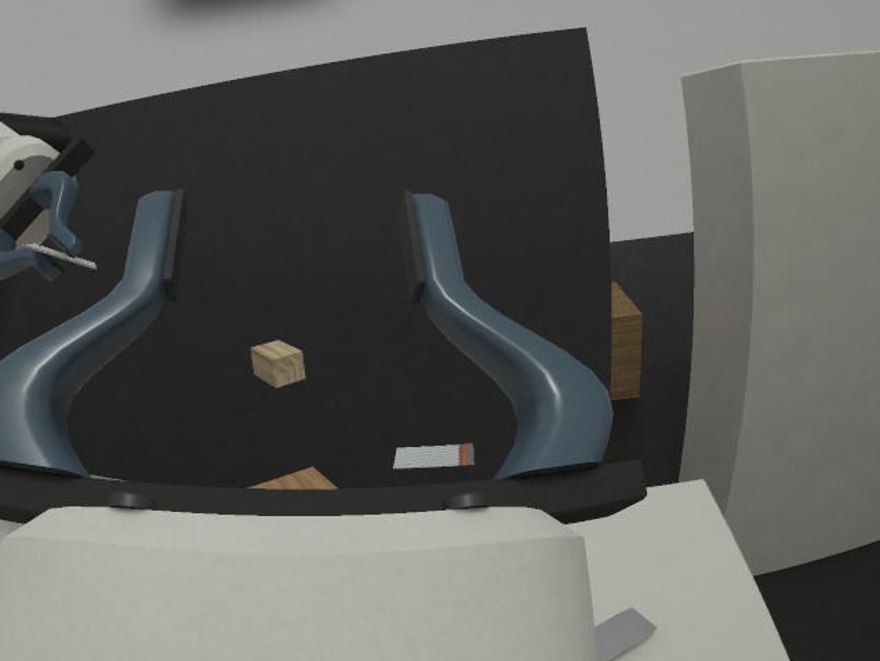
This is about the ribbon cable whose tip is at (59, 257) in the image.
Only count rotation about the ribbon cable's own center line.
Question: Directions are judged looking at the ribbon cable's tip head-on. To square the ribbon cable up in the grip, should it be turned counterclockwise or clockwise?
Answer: Clockwise
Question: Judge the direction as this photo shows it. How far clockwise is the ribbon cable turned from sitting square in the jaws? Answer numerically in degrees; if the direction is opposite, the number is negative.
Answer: -24
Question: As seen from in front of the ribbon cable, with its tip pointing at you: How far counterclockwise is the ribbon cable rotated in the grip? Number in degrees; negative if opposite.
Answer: 24
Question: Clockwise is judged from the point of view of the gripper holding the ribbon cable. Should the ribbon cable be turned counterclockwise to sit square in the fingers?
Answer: Yes
